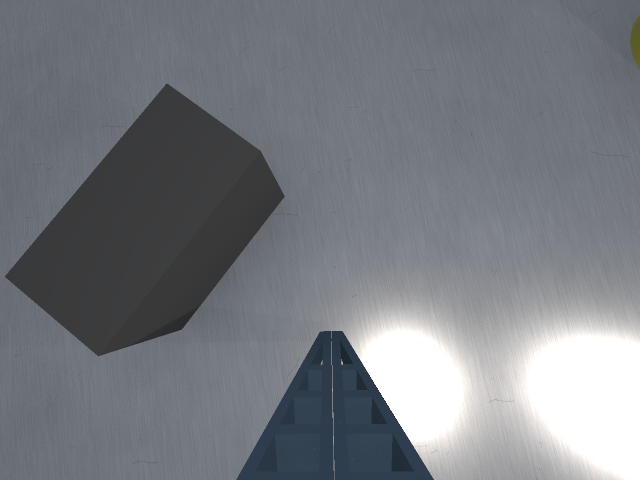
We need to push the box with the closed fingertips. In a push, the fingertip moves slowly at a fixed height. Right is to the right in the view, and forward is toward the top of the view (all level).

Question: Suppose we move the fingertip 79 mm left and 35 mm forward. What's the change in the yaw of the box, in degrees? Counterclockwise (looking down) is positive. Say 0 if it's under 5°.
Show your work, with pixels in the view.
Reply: The push goes from (331, 338) to (159, 258).
In the view, it goes mostly left.
The center of mass is at (175, 227). Projected to the push's height, it's at (198, 235).
The push's line passes below the center of mass.
Pushing left, below the center of mass, turns it clockwise.
Answer: -38

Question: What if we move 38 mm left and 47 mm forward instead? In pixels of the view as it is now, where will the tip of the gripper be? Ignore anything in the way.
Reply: (247, 232)
